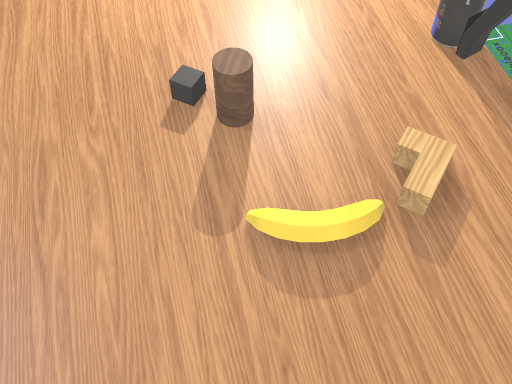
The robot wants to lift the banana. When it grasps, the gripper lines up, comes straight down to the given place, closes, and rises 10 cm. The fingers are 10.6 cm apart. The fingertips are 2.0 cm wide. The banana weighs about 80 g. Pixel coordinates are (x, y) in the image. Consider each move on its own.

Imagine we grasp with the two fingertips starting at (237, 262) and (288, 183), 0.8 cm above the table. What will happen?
It's held firmly, and lifts cleanly.

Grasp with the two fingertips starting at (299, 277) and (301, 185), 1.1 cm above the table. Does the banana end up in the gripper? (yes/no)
yes

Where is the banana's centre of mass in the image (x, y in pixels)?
(318, 222)

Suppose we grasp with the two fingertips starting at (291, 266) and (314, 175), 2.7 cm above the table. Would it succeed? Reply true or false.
false

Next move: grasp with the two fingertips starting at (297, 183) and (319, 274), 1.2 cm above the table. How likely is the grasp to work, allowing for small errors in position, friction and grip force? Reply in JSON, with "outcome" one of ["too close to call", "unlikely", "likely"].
{"outcome": "likely"}

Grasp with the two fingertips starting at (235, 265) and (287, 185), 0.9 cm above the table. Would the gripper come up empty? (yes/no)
no
